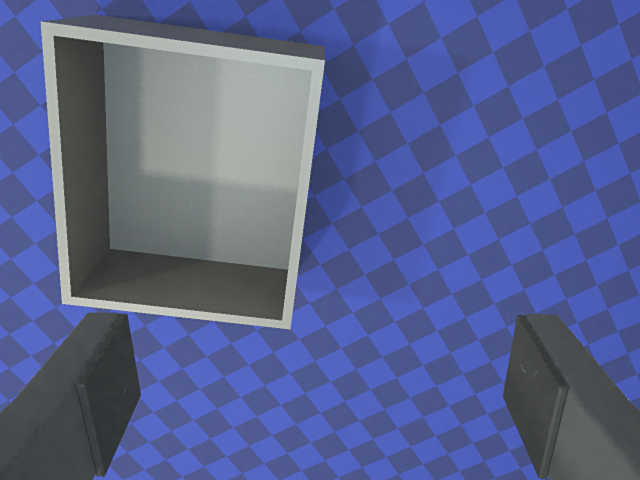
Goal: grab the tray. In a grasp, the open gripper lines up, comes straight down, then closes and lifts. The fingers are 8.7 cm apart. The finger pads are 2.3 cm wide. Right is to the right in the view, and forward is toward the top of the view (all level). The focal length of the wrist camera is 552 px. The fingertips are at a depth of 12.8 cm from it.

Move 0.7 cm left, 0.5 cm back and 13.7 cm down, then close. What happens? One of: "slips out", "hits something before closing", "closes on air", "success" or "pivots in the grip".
success

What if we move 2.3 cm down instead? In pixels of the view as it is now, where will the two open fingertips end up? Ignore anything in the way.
[161, 302] and [482, 304]

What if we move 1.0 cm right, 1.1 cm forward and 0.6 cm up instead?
[165, 327] and [571, 329]

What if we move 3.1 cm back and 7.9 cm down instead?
[209, 297] and [434, 298]

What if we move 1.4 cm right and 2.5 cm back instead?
[204, 437] and [550, 438]

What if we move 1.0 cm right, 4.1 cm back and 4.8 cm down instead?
[223, 368] and [477, 369]
